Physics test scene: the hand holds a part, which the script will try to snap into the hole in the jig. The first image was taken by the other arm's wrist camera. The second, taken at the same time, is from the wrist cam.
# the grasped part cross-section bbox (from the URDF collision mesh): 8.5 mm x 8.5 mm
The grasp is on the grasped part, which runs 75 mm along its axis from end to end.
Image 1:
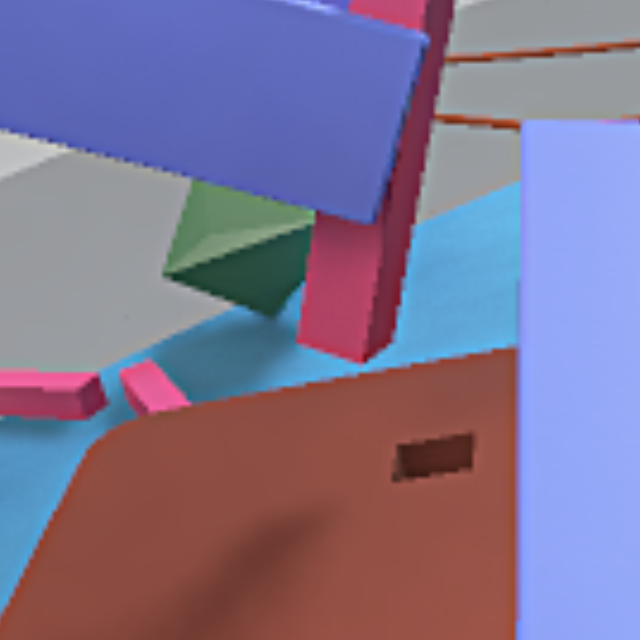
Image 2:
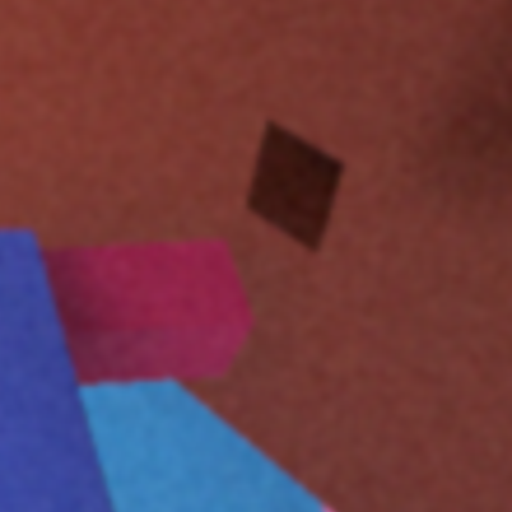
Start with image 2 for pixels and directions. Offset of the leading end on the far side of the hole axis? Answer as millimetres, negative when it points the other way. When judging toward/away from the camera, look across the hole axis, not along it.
-2.7
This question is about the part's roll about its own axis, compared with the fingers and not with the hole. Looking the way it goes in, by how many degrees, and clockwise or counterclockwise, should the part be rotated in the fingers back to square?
It should be rotated 21° counterclockwise back to square.
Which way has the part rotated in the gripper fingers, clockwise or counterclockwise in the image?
Clockwise
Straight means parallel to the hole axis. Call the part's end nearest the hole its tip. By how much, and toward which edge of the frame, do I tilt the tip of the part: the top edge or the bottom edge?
14° toward the top edge
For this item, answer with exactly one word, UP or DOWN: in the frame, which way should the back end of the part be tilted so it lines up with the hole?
DOWN
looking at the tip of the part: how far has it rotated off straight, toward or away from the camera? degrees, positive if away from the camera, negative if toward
-17°
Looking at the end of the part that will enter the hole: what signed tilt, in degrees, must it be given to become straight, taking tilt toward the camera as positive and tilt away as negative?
-17°
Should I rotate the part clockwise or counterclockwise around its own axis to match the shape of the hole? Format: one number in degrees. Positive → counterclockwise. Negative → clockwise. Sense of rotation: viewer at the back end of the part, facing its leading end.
+20
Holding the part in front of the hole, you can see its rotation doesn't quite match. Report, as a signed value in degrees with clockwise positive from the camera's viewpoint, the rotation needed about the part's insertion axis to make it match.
-20 degrees
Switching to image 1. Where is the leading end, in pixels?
(345, 343)
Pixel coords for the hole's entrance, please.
(434, 456)
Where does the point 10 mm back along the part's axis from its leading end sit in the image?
(358, 263)
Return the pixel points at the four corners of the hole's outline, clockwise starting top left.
(397, 445), (475, 431), (472, 469), (391, 482)
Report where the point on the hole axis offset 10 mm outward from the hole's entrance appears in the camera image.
(415, 380)
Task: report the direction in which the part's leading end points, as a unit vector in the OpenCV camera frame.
[-0.20, 0.86, 0.48]
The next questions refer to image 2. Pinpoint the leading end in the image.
(224, 308)
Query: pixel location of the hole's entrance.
(292, 186)
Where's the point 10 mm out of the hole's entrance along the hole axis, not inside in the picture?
(210, 211)
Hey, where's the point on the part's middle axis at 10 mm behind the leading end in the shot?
(111, 315)
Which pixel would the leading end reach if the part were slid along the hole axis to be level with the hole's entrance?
(343, 267)
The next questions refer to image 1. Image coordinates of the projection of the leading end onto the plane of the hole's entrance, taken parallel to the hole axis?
(373, 451)
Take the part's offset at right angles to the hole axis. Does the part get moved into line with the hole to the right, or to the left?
right
